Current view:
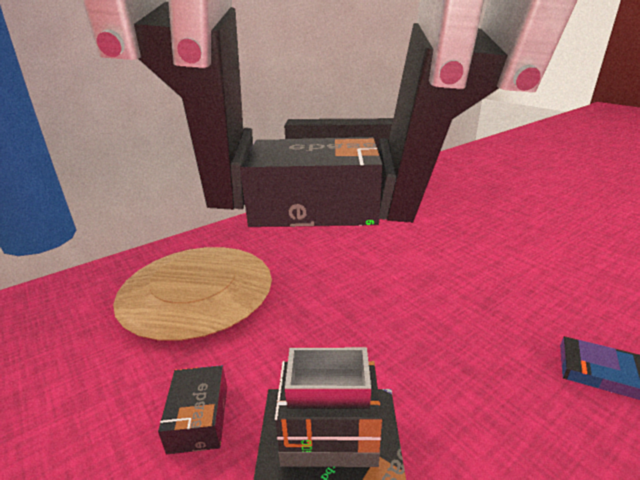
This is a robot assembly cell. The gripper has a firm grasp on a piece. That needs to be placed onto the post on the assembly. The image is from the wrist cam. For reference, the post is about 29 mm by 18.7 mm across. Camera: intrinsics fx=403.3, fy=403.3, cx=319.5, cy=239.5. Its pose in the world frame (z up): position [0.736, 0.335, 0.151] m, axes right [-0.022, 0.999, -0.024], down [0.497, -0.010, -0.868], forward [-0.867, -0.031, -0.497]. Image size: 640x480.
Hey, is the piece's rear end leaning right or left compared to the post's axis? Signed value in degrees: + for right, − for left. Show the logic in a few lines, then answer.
Bottom at [314, 207]
10 mm back along its center line: [313, 174]
If it were straight, that would be at [313, 174]
The difference has a component of 0.1 px left
At about 3.65 px/mm, that's 0.1 / 3.65 = 0.0 mm
Its rear end leans asin(0.0 / 10) = 0° that way
=> 0
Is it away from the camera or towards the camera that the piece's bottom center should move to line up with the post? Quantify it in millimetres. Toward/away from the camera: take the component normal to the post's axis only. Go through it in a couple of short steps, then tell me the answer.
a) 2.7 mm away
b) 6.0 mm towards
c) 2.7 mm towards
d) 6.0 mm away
Bottom at [314, 207], post at [328, 366]
Gap along the axis ≈ 61.4 mm
Pushed straight on, it lands at [319, 361]
Its miss has a component of 5.7 px away from the camera
Scale that way ≈ 2.13 px/mm
Offset = 5.7 / 2.13 = 2.7 mm
=> c
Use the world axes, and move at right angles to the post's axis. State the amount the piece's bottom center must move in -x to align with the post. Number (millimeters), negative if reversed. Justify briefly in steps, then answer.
Move right ≈ 2.8 mm, along [-0.03, 1.00, 0.00]
Move away from the camera ≈ -2.7 mm, along [-1.00, -0.03, 0.00]
x: 2.8 × -0.03 + -2.7 × -1.0 = 2.6 mm
=> -2.6
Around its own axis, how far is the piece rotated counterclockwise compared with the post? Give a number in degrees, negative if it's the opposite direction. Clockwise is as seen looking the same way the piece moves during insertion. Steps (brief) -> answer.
Across its bottom, its midline runs from [255, 208] to [374, 206]
Matched to the post, that would run from [255, 208] to [374, 206]
So it's rolled about 0°
=> 0
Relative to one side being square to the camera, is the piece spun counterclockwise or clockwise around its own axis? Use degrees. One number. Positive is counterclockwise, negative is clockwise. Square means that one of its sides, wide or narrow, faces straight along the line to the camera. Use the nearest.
-3
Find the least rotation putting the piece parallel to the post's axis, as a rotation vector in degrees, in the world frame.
[0, 0, 0]
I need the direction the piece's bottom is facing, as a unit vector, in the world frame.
[0.00, 0.00, -1.00]
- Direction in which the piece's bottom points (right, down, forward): [0.03, 0.87, 0.49]
